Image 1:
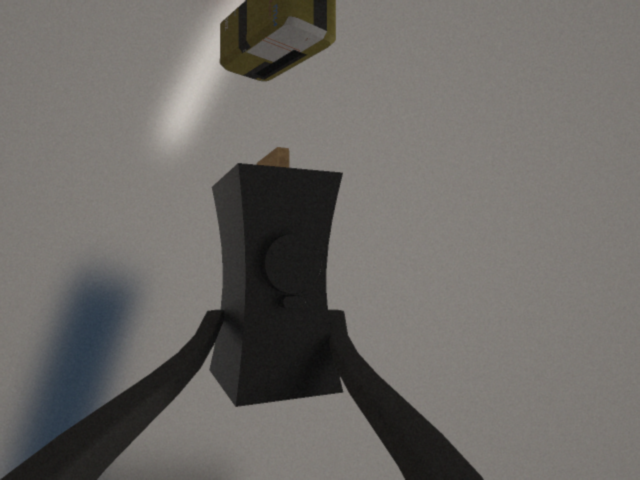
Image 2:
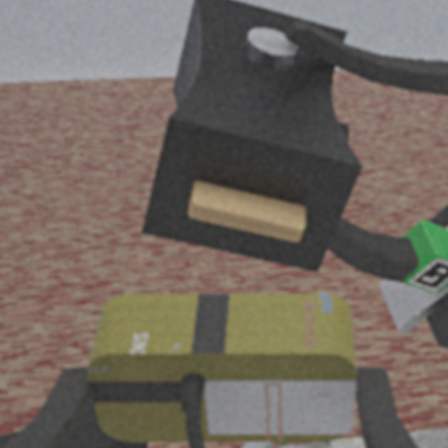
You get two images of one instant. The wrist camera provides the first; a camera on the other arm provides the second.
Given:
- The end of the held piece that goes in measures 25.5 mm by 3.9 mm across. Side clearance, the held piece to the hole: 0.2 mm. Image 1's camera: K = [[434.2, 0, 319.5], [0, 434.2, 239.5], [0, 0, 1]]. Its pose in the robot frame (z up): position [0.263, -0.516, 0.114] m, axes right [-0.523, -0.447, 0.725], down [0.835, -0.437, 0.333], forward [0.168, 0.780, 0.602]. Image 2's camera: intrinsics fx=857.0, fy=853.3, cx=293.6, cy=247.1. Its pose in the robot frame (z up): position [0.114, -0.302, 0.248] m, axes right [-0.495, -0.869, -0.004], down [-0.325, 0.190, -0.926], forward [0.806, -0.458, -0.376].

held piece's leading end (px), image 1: (271, 155)
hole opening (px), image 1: (277, 65)
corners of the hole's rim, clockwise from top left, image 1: (253, 75), (294, 50), (304, 54), (263, 78)
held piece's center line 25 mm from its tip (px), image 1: (271, 229)
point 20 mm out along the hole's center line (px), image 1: (277, 119)
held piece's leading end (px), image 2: (246, 223)
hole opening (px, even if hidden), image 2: (201, 314)
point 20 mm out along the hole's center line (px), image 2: (209, 244)
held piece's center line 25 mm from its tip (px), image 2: (251, 160)
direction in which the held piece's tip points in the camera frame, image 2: [0.00, 0.64, -0.77]
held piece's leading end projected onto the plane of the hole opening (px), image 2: (238, 340)
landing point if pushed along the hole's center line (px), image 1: (272, 53)
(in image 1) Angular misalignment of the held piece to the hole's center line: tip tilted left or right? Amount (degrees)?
0°
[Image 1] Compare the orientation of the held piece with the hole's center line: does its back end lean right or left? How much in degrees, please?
0°
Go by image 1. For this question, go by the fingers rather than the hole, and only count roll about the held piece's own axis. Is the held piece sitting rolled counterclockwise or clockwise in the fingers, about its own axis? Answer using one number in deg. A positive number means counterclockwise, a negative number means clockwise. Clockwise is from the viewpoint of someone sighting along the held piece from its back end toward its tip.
-22
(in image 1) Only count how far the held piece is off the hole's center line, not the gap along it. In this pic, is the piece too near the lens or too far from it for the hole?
Too near
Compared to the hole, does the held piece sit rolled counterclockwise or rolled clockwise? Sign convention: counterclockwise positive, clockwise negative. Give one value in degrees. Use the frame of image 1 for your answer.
17
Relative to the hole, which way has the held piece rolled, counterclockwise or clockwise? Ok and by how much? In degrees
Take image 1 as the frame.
17° counterclockwise
